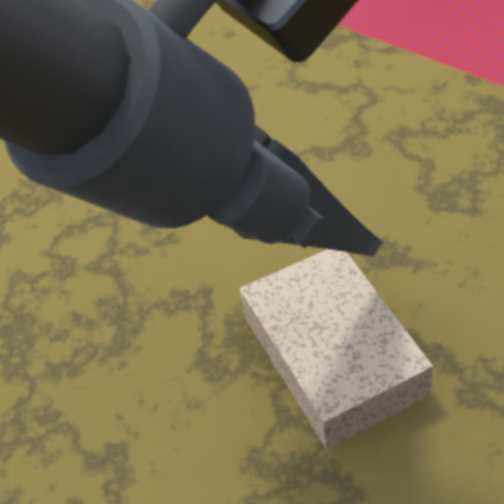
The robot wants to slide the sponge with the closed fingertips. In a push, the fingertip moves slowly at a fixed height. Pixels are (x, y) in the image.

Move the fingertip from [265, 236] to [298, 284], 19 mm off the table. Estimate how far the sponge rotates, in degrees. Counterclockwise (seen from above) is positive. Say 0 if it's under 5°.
0
